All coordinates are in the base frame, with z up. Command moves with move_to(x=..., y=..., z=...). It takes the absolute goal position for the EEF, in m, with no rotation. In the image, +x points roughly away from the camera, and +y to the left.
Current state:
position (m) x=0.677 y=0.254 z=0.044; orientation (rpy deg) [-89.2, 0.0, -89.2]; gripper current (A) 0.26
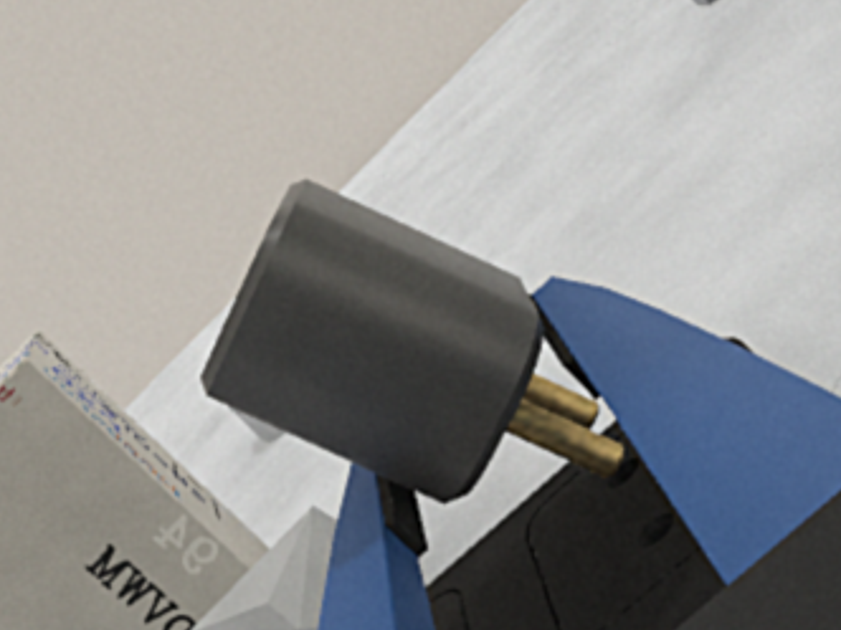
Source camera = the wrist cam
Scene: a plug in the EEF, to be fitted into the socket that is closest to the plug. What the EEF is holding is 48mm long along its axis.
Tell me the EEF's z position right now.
0.044

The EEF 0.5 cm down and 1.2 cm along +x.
move_to(x=0.689, y=0.254, z=0.039)
